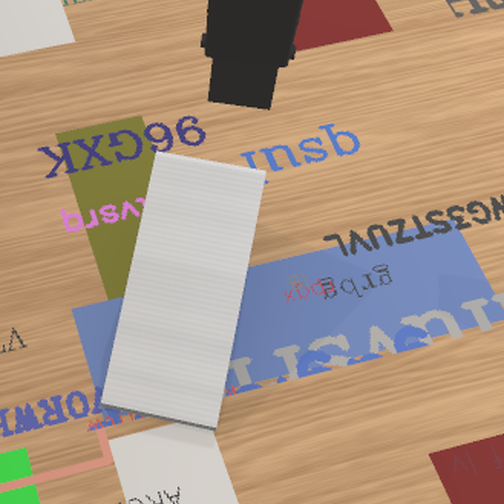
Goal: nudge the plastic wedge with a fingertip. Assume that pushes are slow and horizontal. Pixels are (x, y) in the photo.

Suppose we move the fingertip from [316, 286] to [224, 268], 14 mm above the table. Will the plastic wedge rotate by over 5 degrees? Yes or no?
No
